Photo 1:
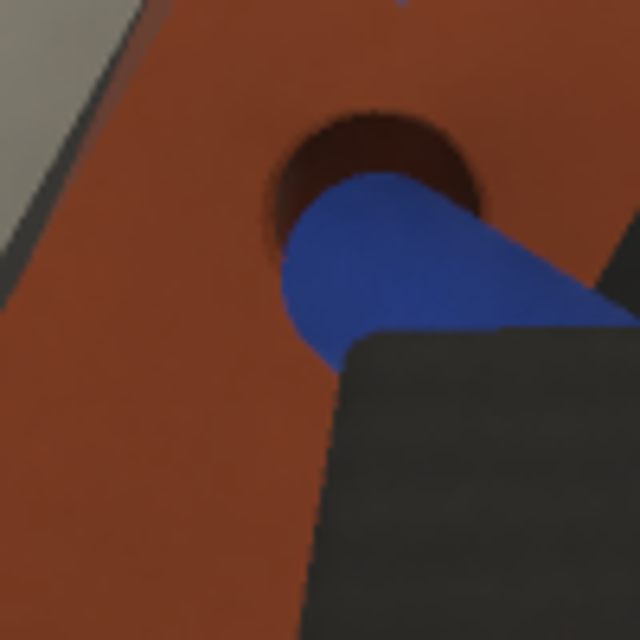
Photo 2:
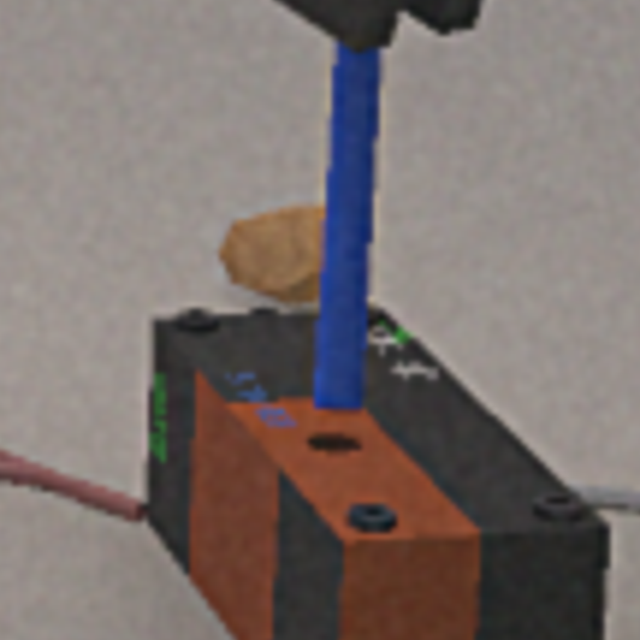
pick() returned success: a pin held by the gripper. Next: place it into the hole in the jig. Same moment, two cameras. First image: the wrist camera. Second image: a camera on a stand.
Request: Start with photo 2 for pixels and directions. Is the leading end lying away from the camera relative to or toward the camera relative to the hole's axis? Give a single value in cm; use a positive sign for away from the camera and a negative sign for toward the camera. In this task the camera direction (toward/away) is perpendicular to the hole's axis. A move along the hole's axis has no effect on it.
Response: 0.05
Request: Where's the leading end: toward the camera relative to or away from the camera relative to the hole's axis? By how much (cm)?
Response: 0.05 cm away
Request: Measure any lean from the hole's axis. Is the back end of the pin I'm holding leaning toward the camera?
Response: No.
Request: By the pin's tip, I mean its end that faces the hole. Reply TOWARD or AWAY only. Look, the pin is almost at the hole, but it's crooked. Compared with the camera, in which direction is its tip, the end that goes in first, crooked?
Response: TOWARD
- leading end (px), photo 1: (375, 271)
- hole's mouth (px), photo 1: (375, 218)
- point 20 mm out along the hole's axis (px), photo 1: (302, 481)
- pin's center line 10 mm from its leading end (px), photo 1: (431, 314)
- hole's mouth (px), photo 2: (334, 442)
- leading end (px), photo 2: (337, 408)
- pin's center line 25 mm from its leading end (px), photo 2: (347, 233)
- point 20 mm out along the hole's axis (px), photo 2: (341, 307)
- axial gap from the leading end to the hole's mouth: 0.48 cm
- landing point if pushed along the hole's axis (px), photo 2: (336, 441)
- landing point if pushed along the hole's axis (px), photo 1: (390, 214)
